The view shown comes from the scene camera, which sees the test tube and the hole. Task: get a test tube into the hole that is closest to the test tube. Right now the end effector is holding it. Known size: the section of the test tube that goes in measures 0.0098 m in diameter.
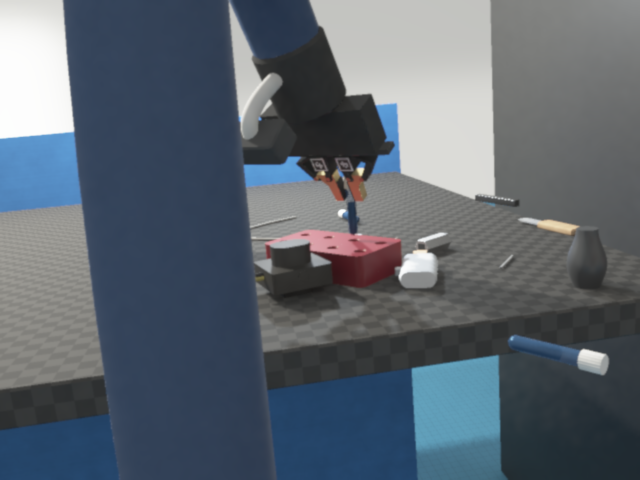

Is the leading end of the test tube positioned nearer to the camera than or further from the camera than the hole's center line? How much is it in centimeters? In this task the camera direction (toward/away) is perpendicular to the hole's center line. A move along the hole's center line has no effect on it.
Hard to tell from this view: probably between 1.10 cm nearer and 0.80 cm further. A closer look or another angle would help.
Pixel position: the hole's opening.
(354, 240)
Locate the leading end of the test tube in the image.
(353, 235)
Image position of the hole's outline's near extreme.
(354, 241)
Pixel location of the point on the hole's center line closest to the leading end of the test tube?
(353, 235)
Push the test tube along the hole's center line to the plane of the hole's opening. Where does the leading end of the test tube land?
(354, 240)
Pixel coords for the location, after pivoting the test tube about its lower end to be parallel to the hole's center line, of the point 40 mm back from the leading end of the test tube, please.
(350, 197)
